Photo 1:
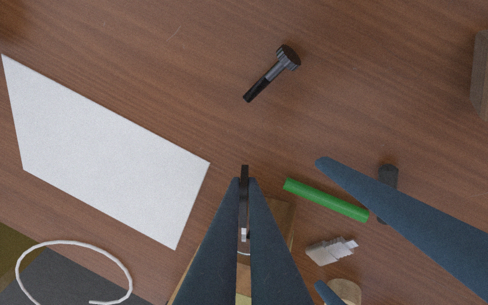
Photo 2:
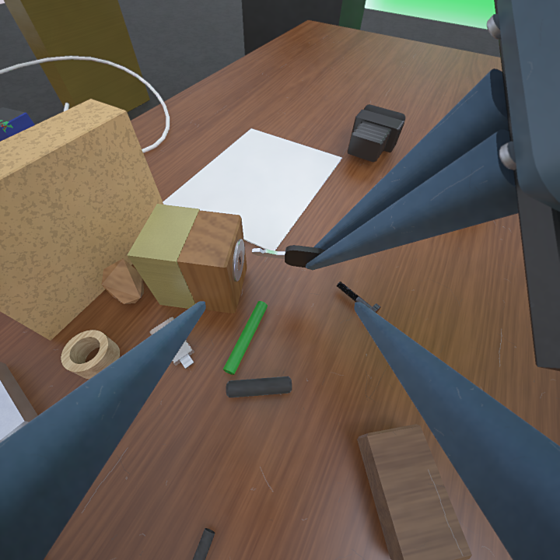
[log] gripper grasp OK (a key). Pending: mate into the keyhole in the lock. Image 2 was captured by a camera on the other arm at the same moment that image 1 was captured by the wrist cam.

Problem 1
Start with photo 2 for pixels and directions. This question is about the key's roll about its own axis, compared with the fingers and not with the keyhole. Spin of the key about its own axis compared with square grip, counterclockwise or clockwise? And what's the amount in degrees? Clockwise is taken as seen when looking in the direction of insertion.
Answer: 3 deg clockwise
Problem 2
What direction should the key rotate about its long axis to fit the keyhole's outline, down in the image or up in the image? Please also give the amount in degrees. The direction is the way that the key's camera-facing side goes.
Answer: 16 deg up
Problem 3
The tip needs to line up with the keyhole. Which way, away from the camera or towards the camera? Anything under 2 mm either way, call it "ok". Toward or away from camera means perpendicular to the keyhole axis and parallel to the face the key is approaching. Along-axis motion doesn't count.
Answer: away
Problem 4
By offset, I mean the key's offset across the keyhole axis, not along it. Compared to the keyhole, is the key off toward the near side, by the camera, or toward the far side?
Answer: Toward the near side, 9.0 mm.
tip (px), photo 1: [243, 240]
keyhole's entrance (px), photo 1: [249, 233]
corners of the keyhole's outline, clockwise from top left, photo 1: [249, 228], [253, 229], [249, 239], [245, 238]
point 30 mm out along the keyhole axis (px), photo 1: [250, 194]
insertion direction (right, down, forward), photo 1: [0.00, 0.80, 0.59]
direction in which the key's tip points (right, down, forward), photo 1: [0.00, 0.80, 0.59]
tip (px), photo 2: [252, 251]
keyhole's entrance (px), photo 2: [240, 260]
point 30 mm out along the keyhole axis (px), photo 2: [287, 266]
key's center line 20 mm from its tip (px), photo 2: [286, 255]
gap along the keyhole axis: 8.4 mm
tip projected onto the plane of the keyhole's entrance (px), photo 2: [238, 249]
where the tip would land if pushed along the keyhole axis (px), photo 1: [243, 250]
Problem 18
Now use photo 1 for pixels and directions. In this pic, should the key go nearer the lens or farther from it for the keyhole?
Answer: Farther
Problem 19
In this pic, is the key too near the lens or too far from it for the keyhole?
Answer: Too near
